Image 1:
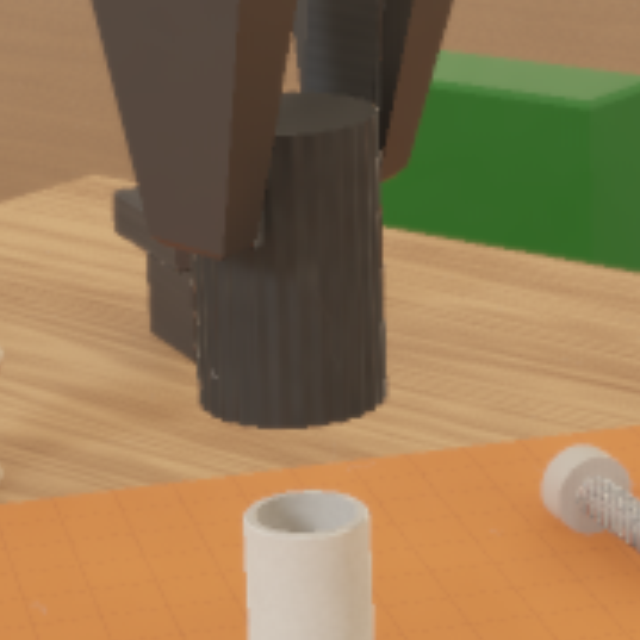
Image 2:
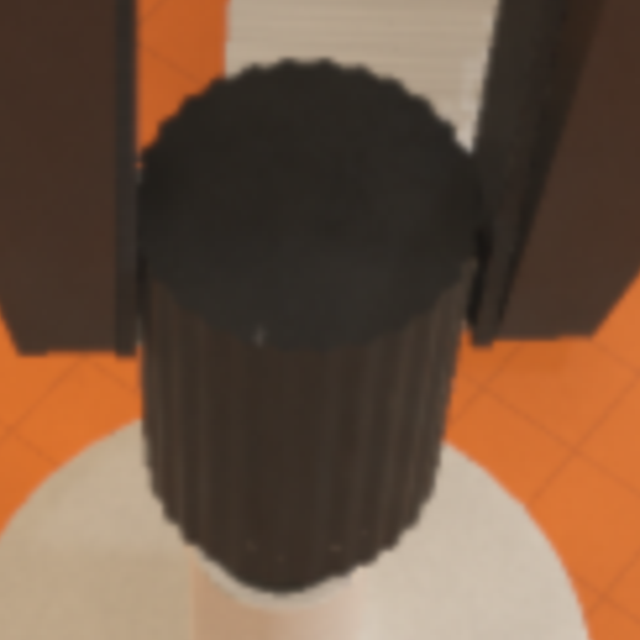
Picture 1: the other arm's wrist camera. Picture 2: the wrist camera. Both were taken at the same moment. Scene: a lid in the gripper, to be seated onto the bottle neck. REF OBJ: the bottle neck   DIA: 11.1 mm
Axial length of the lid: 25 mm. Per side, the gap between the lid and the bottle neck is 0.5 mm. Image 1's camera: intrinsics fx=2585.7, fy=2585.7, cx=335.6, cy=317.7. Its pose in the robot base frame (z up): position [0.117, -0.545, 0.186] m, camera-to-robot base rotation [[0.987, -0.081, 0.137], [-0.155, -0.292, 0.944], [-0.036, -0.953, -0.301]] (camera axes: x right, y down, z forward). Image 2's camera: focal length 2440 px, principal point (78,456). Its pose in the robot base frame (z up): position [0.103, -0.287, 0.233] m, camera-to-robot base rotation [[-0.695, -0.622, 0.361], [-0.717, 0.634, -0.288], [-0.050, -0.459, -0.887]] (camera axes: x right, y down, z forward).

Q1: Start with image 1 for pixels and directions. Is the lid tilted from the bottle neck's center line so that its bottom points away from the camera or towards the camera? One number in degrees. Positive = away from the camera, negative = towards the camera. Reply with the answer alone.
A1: 0
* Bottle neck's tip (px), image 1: (306,512)
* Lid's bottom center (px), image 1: (293,397)
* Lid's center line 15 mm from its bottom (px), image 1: (286,230)
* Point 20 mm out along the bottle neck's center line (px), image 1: (296,294)
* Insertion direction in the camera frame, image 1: [0.04, 0.95, 0.30]
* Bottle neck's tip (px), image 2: (280,524)
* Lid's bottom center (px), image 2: (291,450)
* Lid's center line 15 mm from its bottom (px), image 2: (299,312)
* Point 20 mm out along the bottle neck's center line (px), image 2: (288,358)
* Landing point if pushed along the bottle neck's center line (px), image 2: (286,533)
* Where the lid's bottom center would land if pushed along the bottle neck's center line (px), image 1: (298,512)
